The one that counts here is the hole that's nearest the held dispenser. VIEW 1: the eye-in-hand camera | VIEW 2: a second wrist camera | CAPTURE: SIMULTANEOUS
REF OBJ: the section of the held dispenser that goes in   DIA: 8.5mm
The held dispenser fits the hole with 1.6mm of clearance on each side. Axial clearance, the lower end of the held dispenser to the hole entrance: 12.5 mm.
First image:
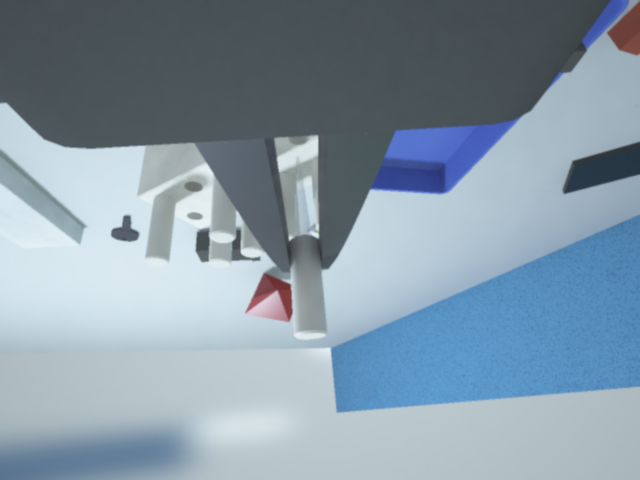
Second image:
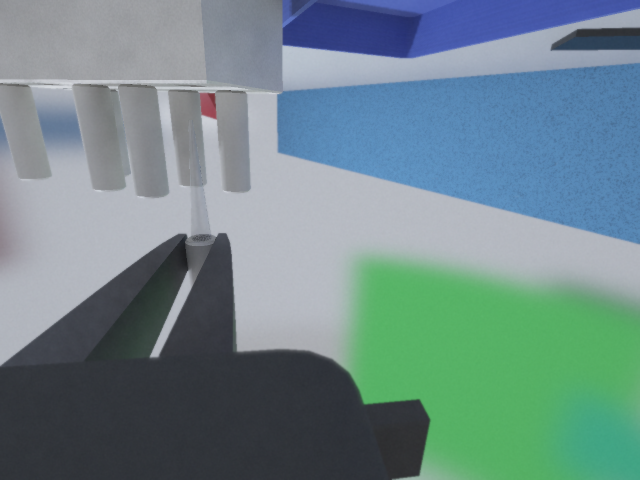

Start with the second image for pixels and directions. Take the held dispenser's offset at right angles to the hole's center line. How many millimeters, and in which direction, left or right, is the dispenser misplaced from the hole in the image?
1.1 mm, left
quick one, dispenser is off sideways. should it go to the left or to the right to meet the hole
to the right
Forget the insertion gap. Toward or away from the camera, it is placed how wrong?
Too far away from the camera
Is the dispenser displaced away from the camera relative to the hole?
Yes
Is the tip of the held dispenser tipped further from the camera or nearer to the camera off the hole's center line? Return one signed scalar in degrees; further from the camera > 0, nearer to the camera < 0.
0
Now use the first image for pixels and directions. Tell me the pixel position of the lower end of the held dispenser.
(297,157)
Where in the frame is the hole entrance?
(298,137)
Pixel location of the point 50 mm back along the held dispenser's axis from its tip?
(303,238)
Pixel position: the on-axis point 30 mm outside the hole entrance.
(302,181)
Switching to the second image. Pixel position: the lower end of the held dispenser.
(190,119)
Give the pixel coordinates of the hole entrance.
(190,85)
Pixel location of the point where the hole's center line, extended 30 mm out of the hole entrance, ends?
(197,164)
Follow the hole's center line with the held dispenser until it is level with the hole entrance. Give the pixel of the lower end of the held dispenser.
(187,85)
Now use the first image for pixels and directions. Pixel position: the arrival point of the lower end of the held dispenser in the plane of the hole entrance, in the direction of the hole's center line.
(296,139)
